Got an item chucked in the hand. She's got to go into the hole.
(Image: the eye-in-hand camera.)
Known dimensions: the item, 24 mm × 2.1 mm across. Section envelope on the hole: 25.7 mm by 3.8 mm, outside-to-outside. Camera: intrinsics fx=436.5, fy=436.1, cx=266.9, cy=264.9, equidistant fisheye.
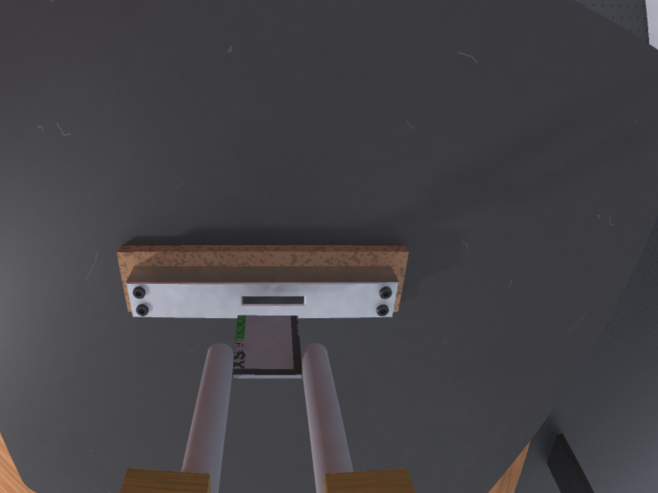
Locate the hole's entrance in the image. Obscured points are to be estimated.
(273, 300)
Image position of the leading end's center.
(267, 316)
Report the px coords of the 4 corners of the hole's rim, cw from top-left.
(242, 297), (304, 297), (304, 304), (242, 304)
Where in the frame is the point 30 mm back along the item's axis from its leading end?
(267, 372)
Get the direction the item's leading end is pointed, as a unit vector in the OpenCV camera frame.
[0.00, -0.55, 0.83]
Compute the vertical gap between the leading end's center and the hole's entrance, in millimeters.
8.9 mm
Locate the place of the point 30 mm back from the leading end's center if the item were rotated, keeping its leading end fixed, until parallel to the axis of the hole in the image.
(267, 368)
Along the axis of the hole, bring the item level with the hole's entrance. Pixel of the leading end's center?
(267, 304)
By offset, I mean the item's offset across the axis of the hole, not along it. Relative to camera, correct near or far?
Near
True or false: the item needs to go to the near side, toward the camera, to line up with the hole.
True
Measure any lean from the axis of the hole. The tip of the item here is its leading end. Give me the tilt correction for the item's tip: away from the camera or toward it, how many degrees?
Away from the camera, 4°
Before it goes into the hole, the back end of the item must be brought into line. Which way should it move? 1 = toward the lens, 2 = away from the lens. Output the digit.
1
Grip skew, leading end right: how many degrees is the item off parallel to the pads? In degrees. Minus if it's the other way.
0
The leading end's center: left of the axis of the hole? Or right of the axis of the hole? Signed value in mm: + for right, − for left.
-2.4
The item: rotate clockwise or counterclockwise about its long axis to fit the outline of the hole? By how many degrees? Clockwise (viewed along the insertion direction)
0°
